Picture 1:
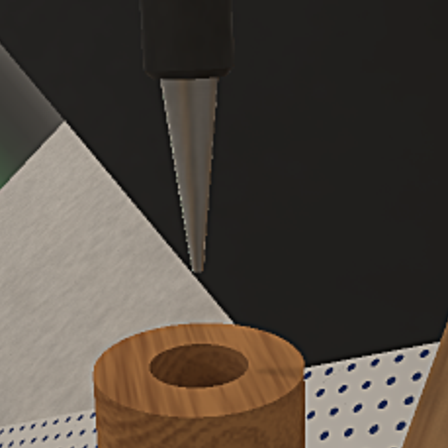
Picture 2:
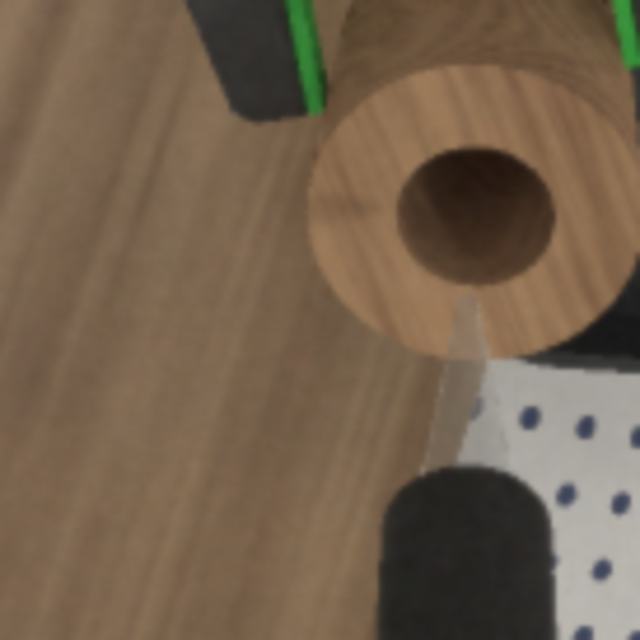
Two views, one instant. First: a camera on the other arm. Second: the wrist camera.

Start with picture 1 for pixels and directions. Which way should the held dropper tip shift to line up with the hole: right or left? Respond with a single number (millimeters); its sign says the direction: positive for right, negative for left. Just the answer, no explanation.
0

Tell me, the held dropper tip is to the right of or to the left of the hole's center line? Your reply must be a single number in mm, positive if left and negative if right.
0

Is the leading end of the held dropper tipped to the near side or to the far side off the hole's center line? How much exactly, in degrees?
near side, 5°

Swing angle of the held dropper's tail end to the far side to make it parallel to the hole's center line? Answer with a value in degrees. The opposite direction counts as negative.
-5

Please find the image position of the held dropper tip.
(197, 270)

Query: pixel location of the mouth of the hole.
(198, 364)

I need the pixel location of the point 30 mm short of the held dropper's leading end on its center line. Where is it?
(186, 12)

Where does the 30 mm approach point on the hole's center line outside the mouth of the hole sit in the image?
(190, 120)

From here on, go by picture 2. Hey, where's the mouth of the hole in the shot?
(475, 217)

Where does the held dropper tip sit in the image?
(467, 301)

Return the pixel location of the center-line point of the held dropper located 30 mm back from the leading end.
(466, 607)

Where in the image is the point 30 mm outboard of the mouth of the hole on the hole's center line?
(463, 452)

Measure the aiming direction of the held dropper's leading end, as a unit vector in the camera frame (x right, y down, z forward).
[0.00, -0.46, 0.89]

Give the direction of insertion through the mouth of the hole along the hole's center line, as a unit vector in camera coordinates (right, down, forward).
[0.03, -0.40, 0.92]

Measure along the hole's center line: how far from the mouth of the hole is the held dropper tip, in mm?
12 mm

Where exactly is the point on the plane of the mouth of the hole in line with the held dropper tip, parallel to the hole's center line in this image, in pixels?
(472, 217)

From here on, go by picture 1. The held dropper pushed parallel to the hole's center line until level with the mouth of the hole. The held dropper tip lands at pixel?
(200, 364)
